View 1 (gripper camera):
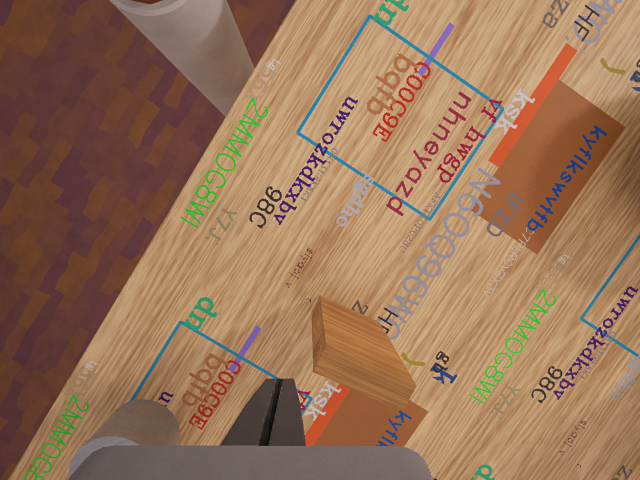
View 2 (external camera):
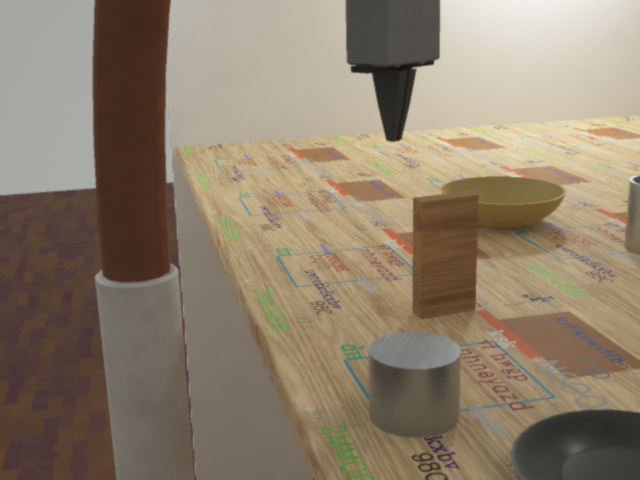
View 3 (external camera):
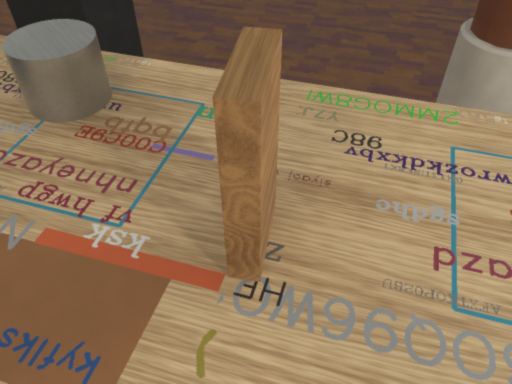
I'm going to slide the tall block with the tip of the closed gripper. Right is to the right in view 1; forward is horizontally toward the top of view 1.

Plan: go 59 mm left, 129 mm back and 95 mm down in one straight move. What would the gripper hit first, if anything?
Nothing
